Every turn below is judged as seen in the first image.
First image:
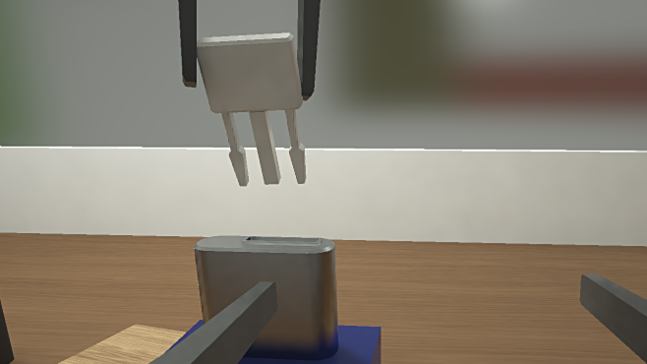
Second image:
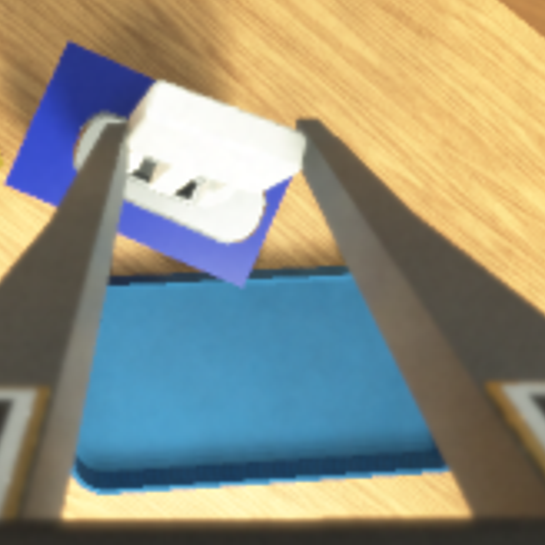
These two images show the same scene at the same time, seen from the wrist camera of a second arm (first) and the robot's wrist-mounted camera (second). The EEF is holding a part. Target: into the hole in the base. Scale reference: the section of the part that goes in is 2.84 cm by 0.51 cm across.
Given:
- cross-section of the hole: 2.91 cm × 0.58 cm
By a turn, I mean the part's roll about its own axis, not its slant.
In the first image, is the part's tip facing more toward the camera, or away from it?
away
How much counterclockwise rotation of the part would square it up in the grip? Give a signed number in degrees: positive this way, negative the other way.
17
